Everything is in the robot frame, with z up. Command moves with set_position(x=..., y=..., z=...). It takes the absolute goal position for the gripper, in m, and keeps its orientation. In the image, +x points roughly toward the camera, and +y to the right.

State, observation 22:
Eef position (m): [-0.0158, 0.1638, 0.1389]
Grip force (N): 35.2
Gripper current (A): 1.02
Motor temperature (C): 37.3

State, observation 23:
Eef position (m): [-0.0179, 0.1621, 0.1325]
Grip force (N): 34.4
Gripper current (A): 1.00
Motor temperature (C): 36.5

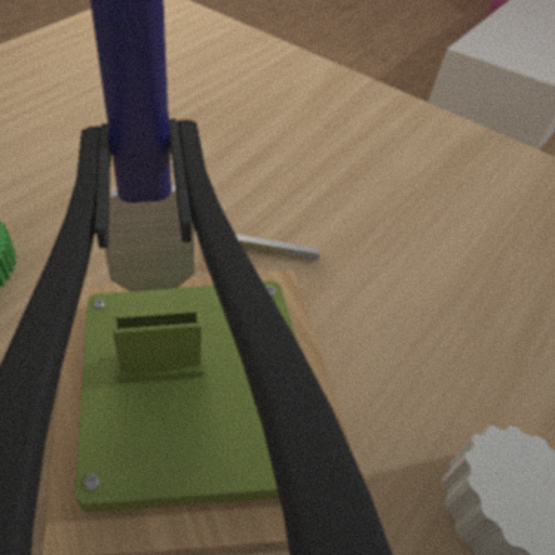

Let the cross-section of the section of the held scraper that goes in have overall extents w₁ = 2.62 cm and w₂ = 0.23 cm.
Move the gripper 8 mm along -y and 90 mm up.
set_position(x=-0.0179, y=0.1541, z=0.2225)

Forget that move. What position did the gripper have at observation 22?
[-0.0158, 0.1638, 0.1389]
